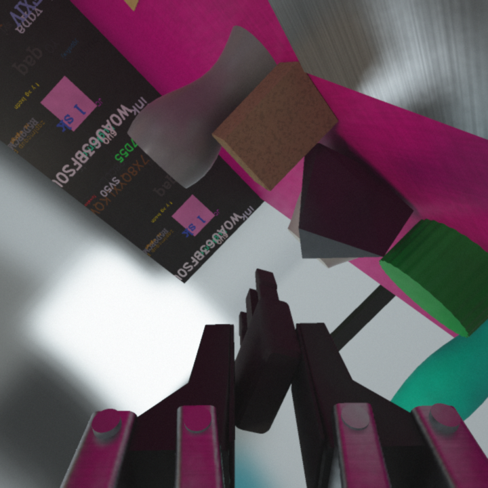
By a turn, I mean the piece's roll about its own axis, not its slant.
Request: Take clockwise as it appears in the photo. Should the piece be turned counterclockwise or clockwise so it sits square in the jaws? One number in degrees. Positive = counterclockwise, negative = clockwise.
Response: 18

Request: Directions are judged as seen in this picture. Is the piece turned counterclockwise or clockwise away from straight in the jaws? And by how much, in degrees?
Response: 18° clockwise

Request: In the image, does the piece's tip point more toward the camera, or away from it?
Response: away

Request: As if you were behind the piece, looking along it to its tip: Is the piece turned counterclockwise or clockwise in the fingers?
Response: clockwise
